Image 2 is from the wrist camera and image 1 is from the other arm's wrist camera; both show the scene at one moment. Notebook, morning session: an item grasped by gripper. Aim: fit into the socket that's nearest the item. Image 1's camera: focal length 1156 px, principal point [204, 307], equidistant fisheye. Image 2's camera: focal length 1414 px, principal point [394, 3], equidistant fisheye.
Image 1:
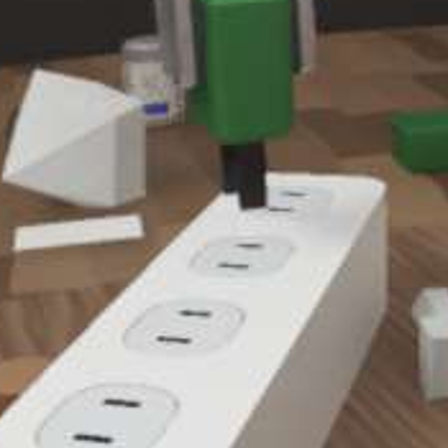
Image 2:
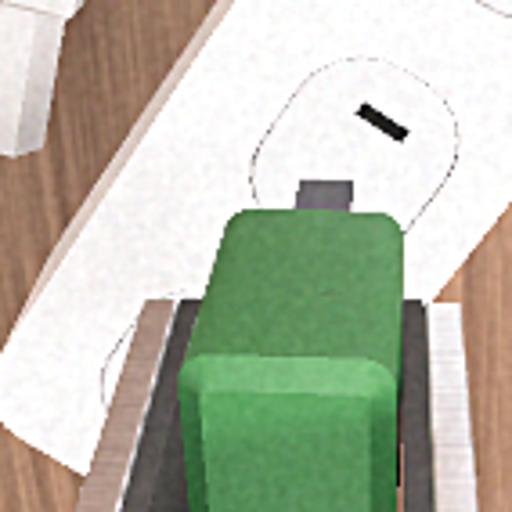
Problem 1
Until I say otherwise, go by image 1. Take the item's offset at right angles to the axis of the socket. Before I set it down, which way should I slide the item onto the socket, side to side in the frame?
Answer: Left

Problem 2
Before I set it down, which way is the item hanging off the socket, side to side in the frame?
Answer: Right

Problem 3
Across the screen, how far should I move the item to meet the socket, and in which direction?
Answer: 1 mm to the left

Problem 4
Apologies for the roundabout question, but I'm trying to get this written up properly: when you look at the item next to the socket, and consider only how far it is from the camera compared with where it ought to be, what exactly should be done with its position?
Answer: Move it closer to the camera

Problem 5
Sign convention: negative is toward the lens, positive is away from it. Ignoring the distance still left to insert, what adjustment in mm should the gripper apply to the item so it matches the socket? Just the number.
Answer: -5
